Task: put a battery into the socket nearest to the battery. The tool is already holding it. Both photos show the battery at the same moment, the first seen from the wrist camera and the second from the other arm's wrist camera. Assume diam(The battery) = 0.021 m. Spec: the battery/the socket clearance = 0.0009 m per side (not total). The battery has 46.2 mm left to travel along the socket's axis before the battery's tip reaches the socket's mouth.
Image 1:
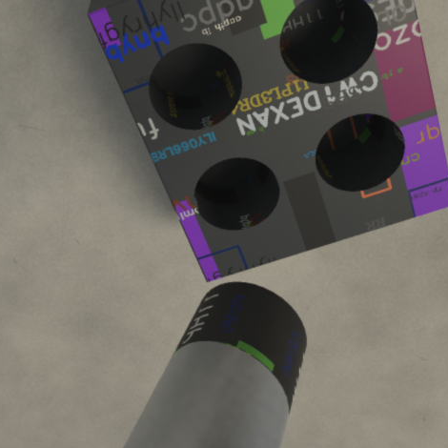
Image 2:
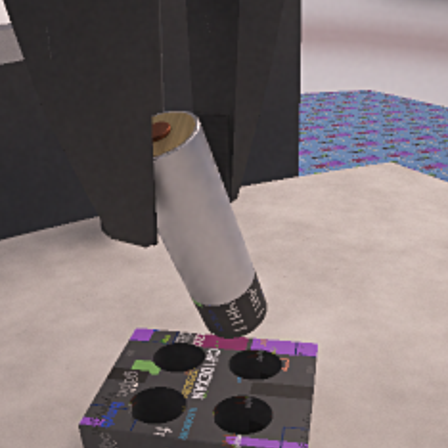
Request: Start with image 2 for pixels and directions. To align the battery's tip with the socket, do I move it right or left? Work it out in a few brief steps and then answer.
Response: Tip at [235, 312], socket at [242, 414]
Gap along the axis ≈ 46.2 mm
Pushed straight in, it lands at [236, 422]
Its miss has a component of 6.2 px left
Scale that way ≈ 2.7 px/mm
Offset = 6.2 / 2.7 = 2.3 mm
Answer: Right
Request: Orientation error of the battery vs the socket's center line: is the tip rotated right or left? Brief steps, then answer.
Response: Tip at [235, 312]
50 mm back along its center line: [184, 195]
If it were straight, that would be at [234, 160]
The difference has a component of 47.4 px left
At about 3.68 px/mm, that's 47.4 / 3.68 = 12.9 mm
Its tail end leans asin(12.9 / 50) = 15° that way, so its tip points right
Answer: Right
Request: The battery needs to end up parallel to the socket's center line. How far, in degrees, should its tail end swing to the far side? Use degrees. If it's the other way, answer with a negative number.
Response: +21
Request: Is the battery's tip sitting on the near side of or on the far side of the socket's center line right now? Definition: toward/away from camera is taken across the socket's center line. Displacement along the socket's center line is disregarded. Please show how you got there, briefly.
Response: Image 2: tip at [235, 312], socket at [242, 414]
Image 1: tip at [251, 327], socket at [236, 195]
Let g be the gap along the axis, d the offset away from image 2's camera, and s the offset to the right in image 2
s ≈ -2.3 mm
In image 2 it looks 32.4 mm out along the axis: 0.76 g + 0.65 d = 32.4
In image 1 it looks -4.8 mm across the axis (right is positive): 0.97 d + 0.23 s = -4.8
Solving: g = 46.4 mm, d = -4.4 mm
Answer: Near side
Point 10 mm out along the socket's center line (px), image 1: [243, 216]
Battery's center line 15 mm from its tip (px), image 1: [228, 384]
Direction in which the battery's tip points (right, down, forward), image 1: [0.43, -0.34, 0.84]
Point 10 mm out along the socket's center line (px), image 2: [242, 393]
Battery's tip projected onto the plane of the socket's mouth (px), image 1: [218, 196]
